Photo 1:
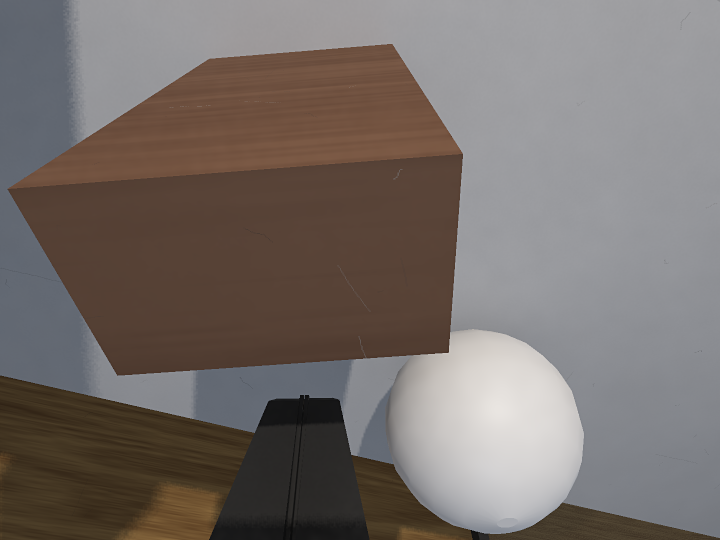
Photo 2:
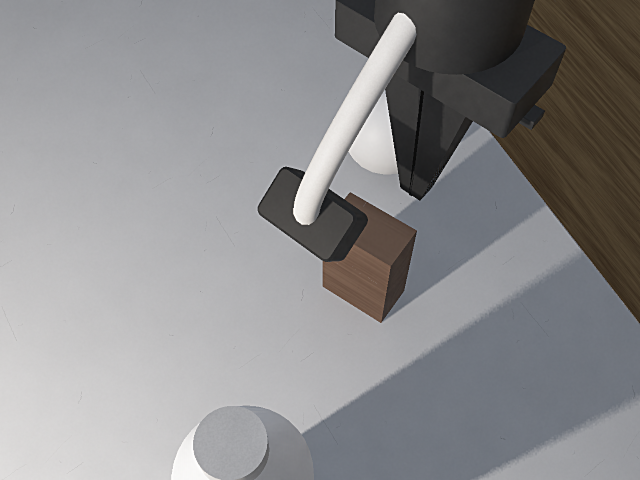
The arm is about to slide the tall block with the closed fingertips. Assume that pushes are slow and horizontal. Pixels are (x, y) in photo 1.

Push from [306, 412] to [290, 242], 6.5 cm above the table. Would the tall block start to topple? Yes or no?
Yes
